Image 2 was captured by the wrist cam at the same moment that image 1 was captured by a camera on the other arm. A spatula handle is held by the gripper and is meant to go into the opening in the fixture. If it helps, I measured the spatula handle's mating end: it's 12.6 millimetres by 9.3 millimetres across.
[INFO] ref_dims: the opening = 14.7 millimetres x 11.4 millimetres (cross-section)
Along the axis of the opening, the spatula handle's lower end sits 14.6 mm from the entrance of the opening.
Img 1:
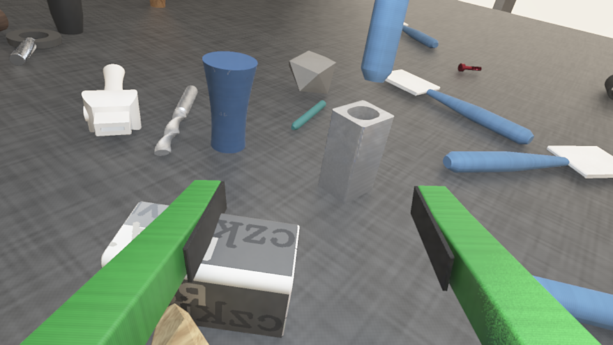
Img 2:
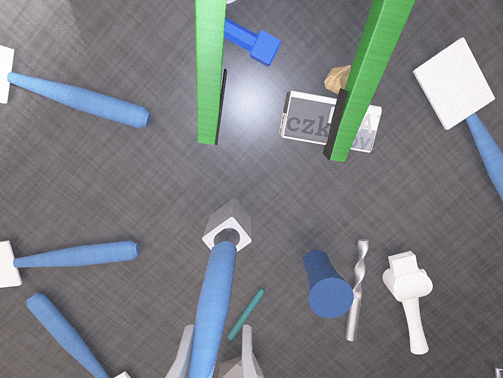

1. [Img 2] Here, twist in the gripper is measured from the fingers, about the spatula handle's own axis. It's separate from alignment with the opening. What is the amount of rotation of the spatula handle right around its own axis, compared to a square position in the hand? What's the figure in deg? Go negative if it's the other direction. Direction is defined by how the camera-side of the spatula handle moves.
-24
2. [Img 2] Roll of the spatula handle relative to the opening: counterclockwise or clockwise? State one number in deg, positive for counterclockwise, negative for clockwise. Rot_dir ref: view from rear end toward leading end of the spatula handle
-14
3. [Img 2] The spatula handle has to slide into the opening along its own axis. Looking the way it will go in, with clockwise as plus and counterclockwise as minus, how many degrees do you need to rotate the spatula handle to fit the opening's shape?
-14°
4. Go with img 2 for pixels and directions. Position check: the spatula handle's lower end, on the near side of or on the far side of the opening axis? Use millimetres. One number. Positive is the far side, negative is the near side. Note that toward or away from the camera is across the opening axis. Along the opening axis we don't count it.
-3
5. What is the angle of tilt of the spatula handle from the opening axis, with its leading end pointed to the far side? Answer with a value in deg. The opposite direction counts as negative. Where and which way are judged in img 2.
-13
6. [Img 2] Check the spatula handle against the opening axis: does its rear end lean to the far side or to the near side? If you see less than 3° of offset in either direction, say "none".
far side
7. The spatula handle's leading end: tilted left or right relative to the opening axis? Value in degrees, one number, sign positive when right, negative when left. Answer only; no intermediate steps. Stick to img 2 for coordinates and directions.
1
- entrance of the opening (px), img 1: x=363, y=112
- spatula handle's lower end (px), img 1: x=373, y=80
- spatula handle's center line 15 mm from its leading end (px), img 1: x=383, y=39
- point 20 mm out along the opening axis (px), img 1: x=375, y=64
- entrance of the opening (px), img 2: x=226, y=239
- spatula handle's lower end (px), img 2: x=224, y=246
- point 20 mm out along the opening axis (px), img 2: x=224, y=255
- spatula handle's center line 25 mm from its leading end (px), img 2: x=218, y=281
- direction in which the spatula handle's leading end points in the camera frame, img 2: [0.05, -0.46, 0.89]
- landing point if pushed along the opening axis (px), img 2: x=226, y=235
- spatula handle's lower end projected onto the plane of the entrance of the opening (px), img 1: x=365, y=115
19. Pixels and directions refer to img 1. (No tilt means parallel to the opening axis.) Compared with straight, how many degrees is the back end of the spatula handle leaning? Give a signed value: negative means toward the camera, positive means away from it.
+13°
